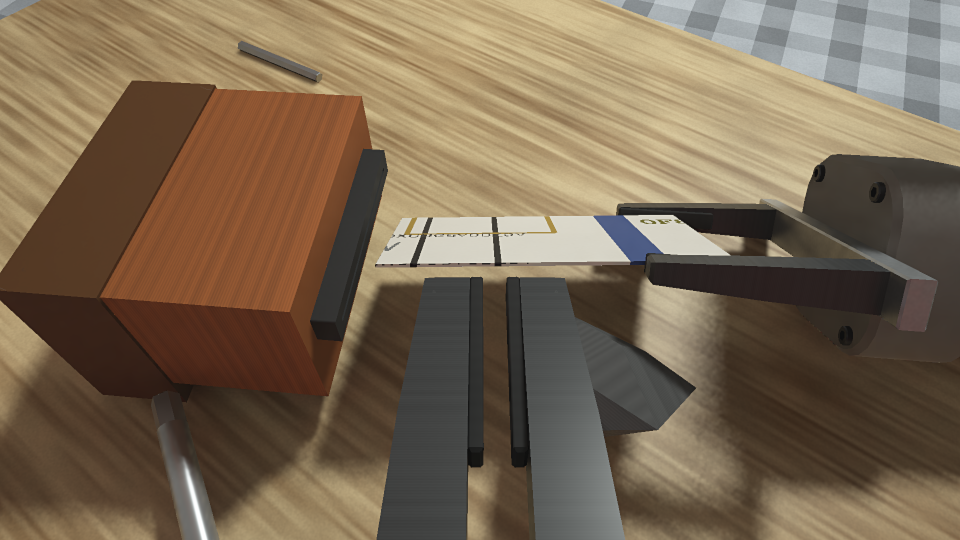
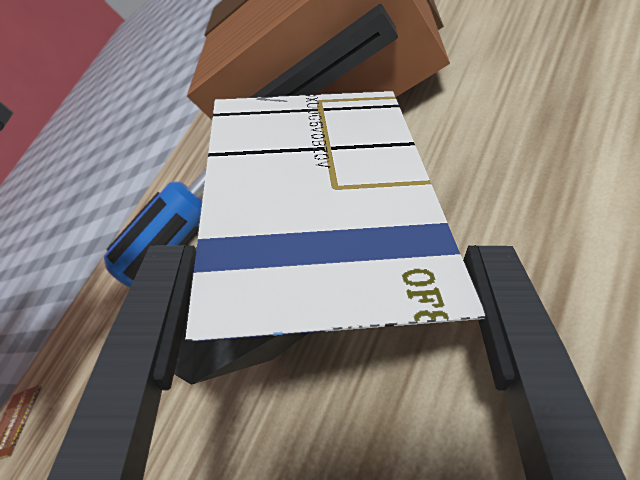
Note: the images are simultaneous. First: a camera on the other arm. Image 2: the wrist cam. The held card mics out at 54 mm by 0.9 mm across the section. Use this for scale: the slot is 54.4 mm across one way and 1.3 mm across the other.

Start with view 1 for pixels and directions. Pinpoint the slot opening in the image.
[364, 237]
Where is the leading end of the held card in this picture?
[390, 239]
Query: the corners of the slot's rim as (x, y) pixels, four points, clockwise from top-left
[382, 170], [383, 173], [343, 317], [342, 315]
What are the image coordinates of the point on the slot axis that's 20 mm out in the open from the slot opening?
[436, 242]
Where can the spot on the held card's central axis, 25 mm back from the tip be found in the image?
[480, 238]
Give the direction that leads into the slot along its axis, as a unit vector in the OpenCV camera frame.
[-0.99, -0.07, 0.08]
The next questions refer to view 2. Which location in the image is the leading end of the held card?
[304, 96]
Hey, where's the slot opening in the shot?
[305, 84]
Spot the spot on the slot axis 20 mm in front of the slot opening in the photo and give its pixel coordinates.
[303, 120]
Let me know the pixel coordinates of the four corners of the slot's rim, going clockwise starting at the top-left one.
[242, 125], [375, 33], [377, 37], [245, 127]
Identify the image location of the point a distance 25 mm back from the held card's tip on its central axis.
[311, 141]
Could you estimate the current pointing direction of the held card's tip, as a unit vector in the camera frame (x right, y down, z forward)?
[-0.09, -0.69, 0.71]
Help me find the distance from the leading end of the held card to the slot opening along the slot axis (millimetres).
7
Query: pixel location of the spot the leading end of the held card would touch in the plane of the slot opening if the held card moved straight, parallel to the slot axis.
[305, 84]
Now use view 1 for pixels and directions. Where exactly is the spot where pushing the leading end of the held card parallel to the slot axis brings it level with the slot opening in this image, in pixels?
[364, 237]
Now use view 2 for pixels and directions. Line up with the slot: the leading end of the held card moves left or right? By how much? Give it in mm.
0 mm
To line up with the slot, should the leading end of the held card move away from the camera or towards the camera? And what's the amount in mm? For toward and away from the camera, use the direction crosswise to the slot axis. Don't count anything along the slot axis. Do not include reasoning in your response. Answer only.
0 mm
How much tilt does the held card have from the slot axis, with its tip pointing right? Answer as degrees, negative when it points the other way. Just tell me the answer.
-5
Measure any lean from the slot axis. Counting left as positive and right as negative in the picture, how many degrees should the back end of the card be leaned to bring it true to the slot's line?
5°
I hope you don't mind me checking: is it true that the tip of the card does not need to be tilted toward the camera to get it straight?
No
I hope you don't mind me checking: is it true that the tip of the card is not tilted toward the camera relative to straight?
Yes
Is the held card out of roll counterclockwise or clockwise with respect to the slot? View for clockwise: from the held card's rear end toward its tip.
Clockwise
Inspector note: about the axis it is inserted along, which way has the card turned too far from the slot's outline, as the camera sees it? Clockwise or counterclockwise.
clockwise
